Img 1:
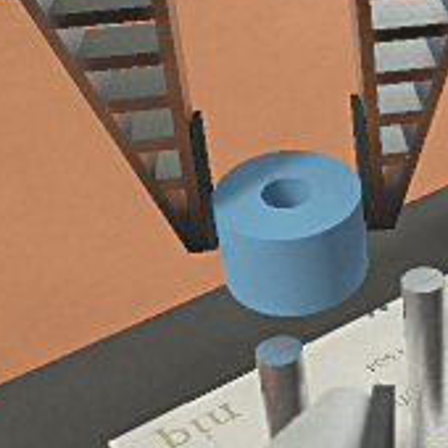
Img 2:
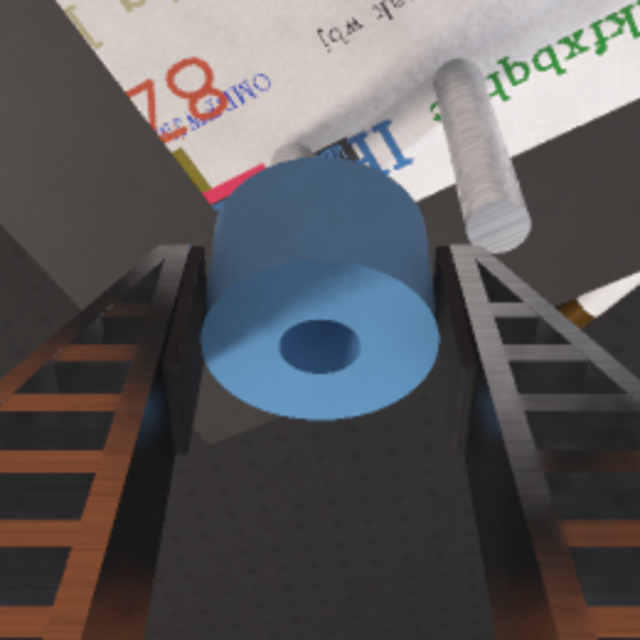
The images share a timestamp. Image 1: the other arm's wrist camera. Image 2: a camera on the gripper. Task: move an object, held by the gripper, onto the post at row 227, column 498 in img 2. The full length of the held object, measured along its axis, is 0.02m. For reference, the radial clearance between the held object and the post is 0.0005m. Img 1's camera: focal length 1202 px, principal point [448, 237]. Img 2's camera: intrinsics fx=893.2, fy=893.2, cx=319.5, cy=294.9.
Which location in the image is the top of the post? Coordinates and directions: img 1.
[422, 279]
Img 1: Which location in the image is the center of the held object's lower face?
[296, 268]
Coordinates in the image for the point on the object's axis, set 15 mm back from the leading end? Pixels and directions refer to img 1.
[289, 213]
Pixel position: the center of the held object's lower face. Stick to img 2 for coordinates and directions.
[320, 241]
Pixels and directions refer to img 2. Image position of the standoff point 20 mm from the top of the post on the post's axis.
[522, 311]
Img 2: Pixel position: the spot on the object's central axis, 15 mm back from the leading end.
[319, 316]
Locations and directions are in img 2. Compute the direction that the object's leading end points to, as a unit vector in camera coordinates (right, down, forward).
[0.00, -0.71, 0.71]
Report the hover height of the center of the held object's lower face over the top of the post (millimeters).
6.0
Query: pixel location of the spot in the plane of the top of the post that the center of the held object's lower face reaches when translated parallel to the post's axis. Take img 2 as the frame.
[320, 218]
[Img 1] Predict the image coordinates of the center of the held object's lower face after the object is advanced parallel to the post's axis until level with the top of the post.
[299, 291]
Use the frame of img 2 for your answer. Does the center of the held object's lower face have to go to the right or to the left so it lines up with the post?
Right
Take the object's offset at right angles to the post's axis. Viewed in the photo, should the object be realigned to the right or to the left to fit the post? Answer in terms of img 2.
Right
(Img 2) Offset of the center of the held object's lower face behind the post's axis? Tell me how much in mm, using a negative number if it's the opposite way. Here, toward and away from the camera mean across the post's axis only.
-6.3
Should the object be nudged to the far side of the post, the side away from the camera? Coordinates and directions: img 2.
Yes
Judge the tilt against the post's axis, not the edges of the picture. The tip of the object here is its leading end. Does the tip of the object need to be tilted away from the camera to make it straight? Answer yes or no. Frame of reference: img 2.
yes
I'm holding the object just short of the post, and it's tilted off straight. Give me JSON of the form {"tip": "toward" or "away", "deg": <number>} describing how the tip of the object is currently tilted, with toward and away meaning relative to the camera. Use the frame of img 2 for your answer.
{"tip": "toward", "deg": 6}
